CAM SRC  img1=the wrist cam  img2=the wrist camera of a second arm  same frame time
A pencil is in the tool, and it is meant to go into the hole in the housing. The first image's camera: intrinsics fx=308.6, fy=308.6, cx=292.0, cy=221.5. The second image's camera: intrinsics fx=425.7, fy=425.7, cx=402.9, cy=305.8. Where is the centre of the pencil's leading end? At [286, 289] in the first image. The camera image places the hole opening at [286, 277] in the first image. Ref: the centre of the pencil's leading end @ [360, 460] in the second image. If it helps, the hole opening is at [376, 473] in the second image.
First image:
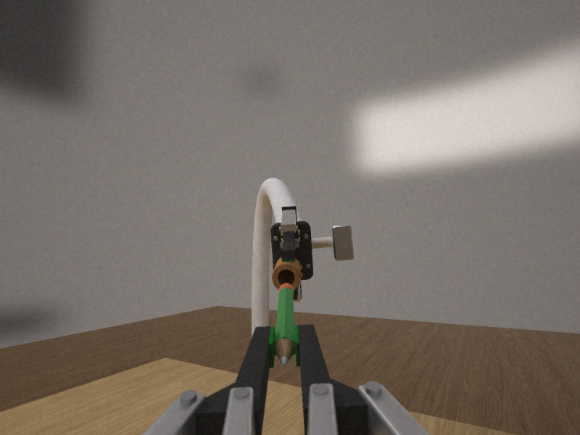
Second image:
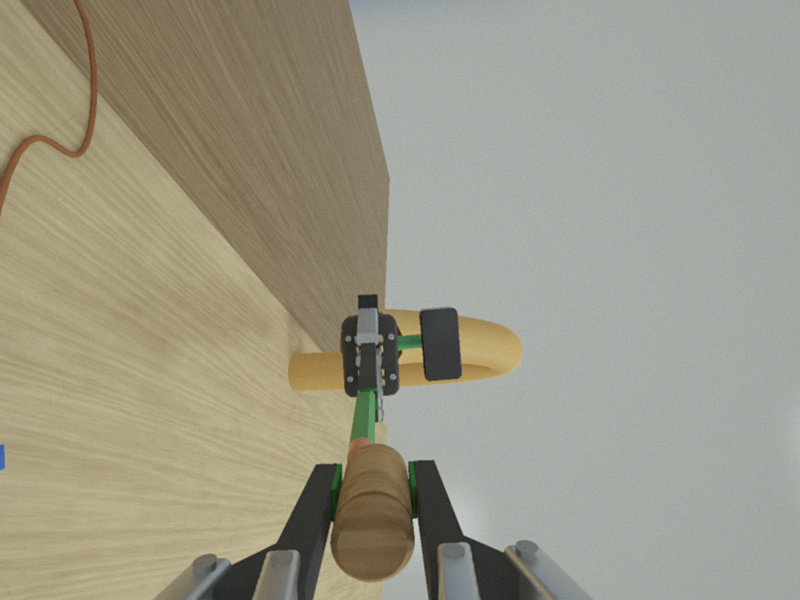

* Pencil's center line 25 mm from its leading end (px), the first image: [286, 301]
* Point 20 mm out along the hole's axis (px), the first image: [285, 284]
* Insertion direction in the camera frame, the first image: [0.01, -0.05, 1.00]
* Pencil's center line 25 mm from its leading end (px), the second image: [362, 435]
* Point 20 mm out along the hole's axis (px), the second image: [377, 451]
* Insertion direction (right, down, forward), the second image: [0.04, 0.05, -1.00]
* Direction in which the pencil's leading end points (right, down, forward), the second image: [0.07, 0.07, -1.00]
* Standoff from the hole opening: 11.4 mm
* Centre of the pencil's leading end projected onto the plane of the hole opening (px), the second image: [358, 473]
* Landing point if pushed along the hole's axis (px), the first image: [287, 285]
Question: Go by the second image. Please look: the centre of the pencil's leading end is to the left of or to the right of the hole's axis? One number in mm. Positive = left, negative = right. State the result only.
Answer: 6.0
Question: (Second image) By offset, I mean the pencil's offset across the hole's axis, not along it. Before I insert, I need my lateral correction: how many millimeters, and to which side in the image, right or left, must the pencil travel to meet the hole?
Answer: 6.0 mm, right
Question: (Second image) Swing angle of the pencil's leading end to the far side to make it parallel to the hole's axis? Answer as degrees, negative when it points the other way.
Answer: -1
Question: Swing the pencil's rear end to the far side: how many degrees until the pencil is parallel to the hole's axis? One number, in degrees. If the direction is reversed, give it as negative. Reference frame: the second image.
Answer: 1
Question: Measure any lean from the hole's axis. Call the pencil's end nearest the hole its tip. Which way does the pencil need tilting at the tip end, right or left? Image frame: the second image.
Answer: Left
